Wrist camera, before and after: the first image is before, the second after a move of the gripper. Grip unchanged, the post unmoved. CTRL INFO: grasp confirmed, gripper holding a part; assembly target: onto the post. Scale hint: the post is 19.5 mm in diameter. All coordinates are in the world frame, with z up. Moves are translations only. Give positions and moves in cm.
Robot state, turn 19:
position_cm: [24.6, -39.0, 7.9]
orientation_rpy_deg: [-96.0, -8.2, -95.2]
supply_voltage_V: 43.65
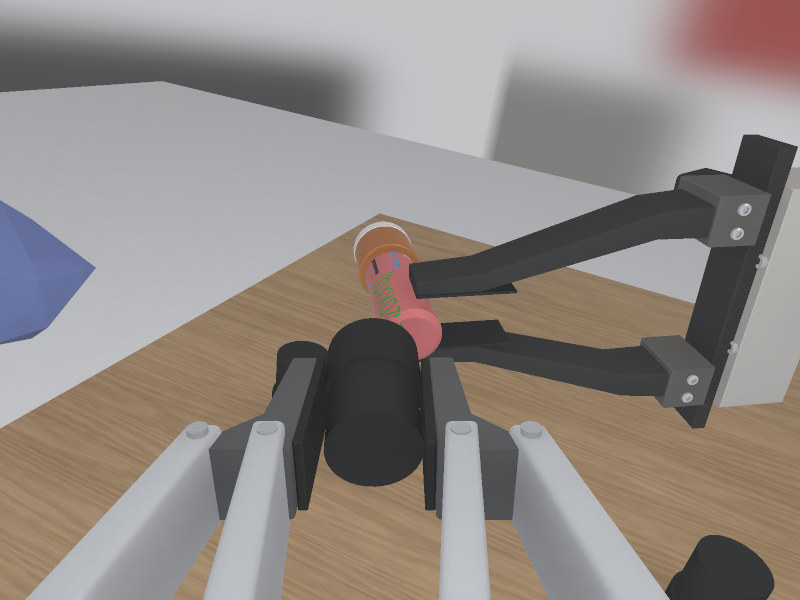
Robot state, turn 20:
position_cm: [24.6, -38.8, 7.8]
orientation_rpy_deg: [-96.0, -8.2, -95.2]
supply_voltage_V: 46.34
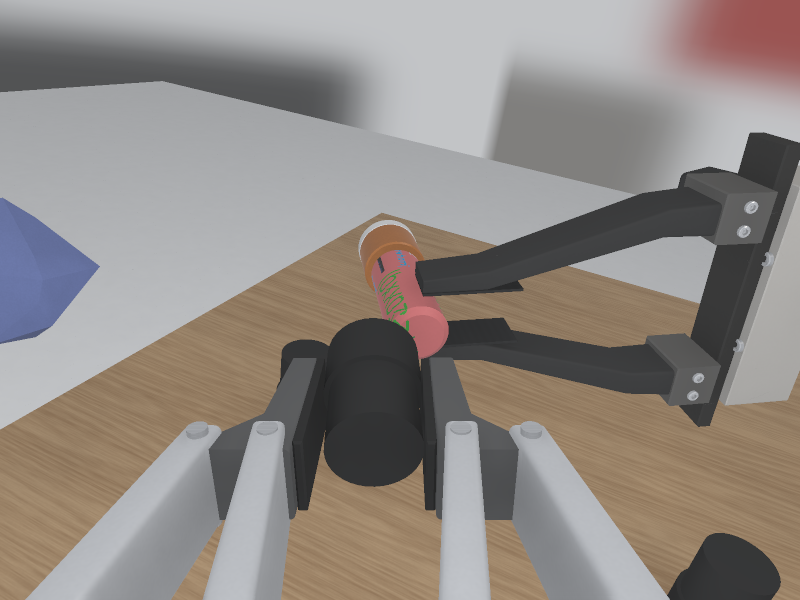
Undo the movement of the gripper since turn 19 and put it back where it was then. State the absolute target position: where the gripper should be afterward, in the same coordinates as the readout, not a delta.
[24.6, -39.0, 7.9]
